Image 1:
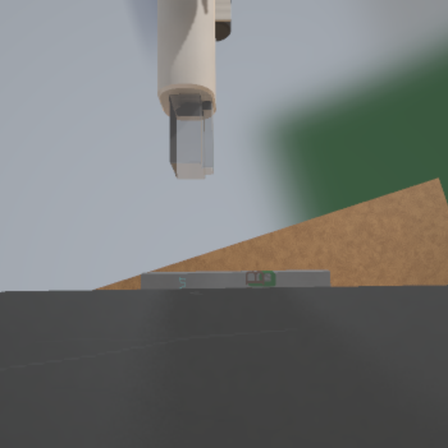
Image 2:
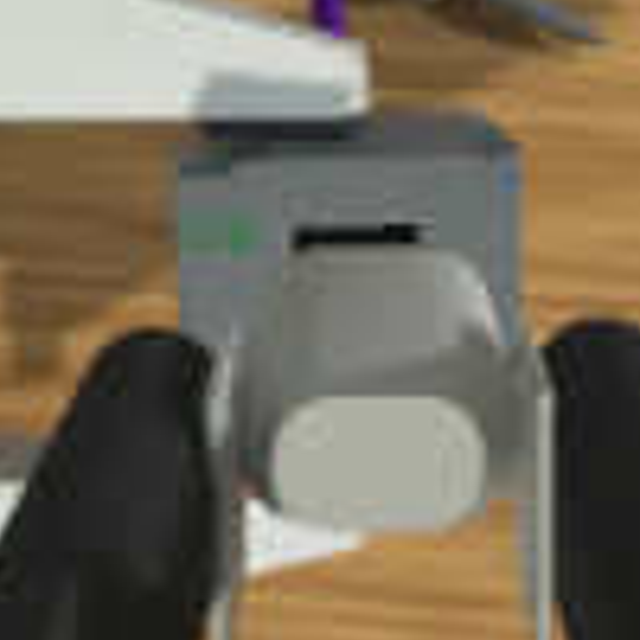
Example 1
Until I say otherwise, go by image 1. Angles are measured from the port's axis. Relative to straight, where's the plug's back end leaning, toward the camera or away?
It's leaning toward the camera.
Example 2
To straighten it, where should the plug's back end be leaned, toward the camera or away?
It should be leaned away from the camera.
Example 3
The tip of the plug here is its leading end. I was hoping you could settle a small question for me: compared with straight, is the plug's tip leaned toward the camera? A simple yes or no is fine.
No
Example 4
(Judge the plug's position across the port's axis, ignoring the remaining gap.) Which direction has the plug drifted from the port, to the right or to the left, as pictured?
It has drifted to the left.
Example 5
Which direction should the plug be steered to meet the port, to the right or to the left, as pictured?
It should be steered to the right.
